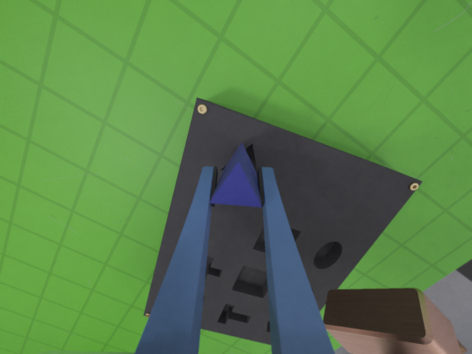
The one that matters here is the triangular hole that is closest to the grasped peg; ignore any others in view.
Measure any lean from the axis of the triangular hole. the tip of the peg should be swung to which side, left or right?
left
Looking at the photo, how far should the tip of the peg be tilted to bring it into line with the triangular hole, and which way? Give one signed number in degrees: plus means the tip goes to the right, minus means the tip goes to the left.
-2°
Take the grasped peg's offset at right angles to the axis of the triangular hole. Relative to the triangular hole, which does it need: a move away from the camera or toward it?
away
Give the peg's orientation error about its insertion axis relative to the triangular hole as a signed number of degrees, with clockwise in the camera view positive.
-16°
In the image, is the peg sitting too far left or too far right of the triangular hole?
Left
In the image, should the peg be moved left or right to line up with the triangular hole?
Right
